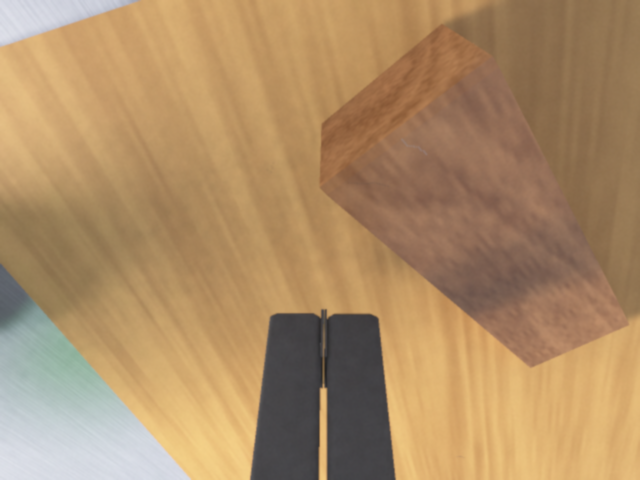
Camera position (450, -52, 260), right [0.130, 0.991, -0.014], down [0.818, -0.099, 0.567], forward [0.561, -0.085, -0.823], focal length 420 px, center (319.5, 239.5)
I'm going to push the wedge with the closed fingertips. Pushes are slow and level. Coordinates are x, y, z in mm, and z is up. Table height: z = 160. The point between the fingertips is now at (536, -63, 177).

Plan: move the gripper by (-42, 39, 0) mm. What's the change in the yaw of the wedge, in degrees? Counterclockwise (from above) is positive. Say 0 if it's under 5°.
-30
